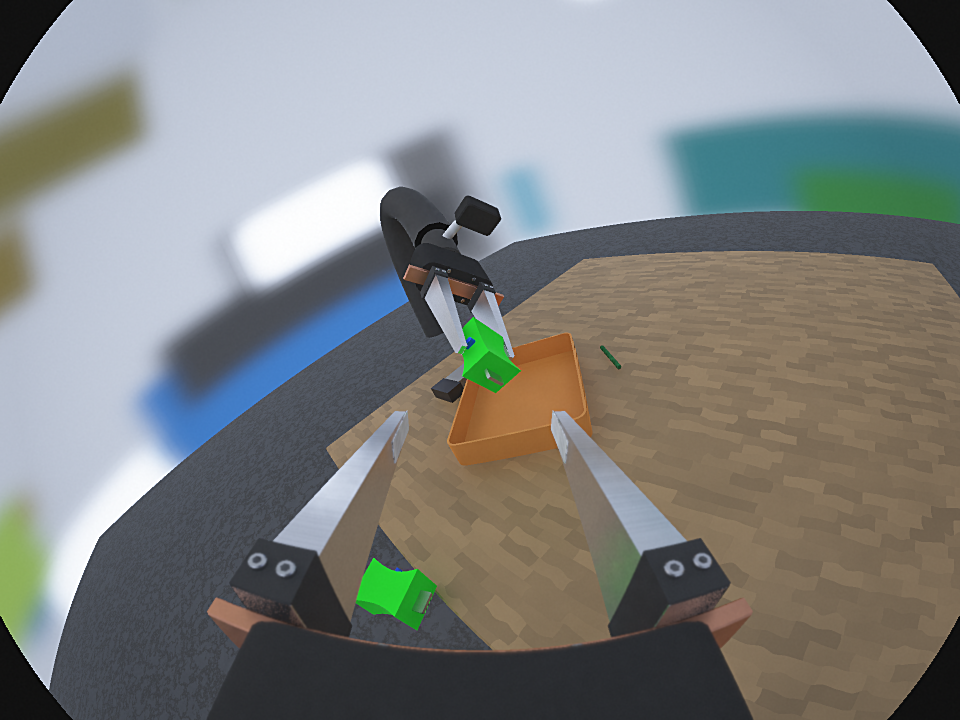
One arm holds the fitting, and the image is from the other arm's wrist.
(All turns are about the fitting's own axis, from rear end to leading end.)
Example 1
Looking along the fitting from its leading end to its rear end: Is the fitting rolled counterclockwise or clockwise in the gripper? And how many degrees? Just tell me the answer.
17.2° clockwise
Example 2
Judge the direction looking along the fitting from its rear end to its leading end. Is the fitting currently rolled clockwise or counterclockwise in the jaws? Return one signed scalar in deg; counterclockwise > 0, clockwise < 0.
+17.2
